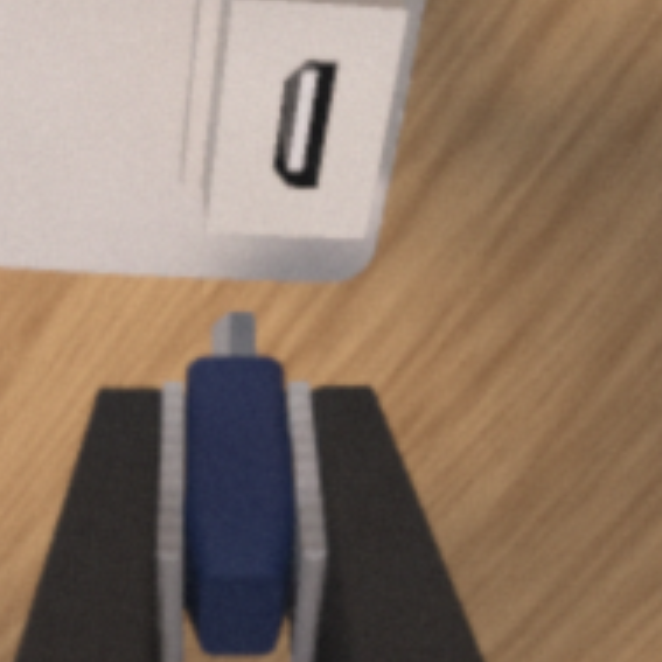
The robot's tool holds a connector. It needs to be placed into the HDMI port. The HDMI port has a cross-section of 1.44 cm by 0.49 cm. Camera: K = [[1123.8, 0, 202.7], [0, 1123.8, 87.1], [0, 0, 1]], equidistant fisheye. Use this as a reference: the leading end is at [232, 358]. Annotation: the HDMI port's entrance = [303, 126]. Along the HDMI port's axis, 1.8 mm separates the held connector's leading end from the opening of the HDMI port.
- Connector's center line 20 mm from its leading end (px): [236, 494]
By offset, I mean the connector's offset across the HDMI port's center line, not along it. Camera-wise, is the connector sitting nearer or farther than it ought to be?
farther
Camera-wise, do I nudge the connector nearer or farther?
nearer
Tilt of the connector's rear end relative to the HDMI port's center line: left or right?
Left
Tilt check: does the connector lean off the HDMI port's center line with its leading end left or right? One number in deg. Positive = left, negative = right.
-3
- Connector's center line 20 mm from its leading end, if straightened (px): [246, 493]
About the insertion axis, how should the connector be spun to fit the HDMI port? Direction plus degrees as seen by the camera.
CW 5°
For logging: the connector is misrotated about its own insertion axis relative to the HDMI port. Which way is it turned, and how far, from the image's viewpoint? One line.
counterclockwise 5 degrees
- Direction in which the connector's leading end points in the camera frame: [0.00, -0.47, 0.88]
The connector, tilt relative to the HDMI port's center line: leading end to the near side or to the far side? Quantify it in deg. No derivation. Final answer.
0°
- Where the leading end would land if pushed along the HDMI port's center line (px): [230, 348]
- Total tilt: 3°
